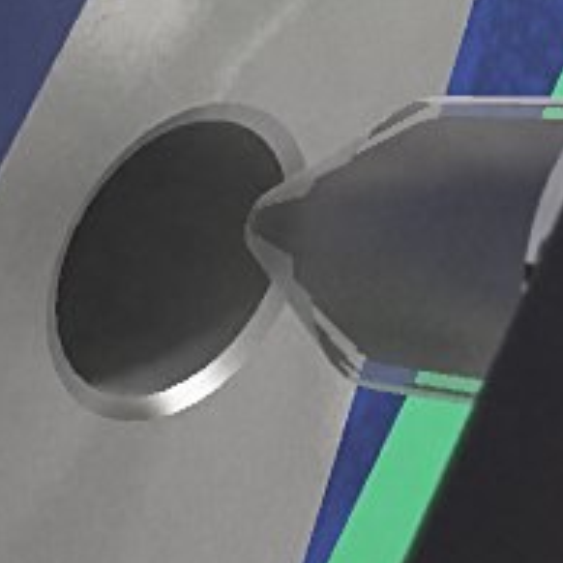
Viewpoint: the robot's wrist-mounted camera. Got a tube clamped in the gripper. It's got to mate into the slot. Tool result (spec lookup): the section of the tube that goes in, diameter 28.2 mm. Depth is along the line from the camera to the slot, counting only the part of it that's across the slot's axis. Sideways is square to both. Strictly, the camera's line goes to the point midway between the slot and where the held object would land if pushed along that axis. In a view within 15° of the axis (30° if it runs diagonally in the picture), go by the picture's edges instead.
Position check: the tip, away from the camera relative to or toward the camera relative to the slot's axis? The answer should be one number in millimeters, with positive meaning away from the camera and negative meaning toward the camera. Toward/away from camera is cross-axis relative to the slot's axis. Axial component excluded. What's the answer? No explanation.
+3
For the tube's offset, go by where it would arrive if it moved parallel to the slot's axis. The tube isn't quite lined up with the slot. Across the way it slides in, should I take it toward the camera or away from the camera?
toward
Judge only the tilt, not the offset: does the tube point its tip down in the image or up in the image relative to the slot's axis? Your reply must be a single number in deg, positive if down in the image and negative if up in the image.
-1
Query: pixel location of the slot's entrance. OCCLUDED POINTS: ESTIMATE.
(193, 251)
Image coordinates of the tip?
(271, 221)
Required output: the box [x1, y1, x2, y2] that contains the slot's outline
[67, 120, 297, 398]
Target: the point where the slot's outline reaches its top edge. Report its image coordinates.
(235, 120)
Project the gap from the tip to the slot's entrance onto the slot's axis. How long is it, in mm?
9 mm
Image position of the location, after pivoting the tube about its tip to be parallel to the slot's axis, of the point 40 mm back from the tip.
(521, 233)
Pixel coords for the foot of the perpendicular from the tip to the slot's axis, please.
(240, 254)
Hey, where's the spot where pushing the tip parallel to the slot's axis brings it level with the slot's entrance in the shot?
(225, 219)
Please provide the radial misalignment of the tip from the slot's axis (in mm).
5 mm
